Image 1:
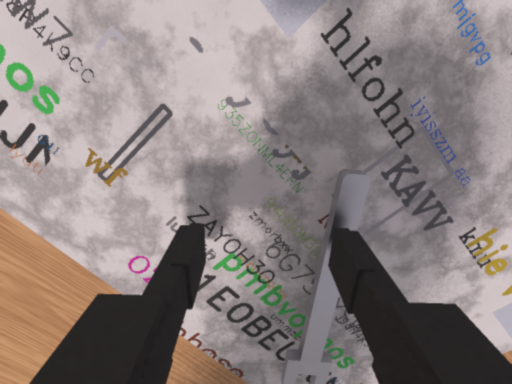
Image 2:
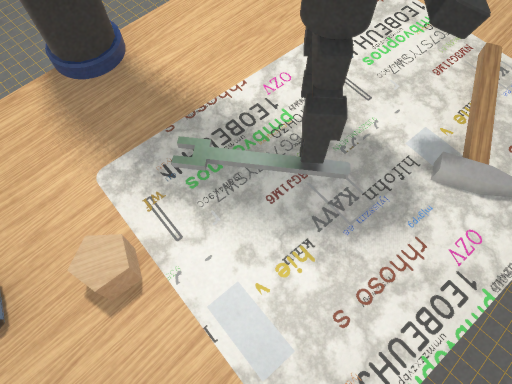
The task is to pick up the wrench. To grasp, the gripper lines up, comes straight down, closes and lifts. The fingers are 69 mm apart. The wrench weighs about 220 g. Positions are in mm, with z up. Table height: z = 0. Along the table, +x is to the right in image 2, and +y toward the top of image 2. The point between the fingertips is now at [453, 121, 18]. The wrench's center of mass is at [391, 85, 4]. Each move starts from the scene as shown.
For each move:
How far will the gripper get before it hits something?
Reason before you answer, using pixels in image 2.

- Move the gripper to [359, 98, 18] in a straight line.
Path of the gripper's tip: [312, 123] to [222, 141]
Height above the table: 18 mm to 18 mm
Nothing is in the way.
Answer: All the way

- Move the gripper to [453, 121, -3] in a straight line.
Path of the gripper's tip: [312, 123] to [309, 136]
Height above the table: 18 mm to -3 mm
After 10 mm, a finger hits the wrench at [299, 162].
Answer: About 10 mm

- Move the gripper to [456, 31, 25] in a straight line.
Path of the gripper's tip: [312, 123] to [324, 198]
Height above the table: 18 mm to 25 mm
Nothing is in the way.
Answer: All the way

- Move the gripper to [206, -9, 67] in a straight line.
Path of the gripper's tip: [312, 123] to [11, 221]
Height above the table: 18 mm to 67 mm
Nothing is in the way.
Answer: All the way
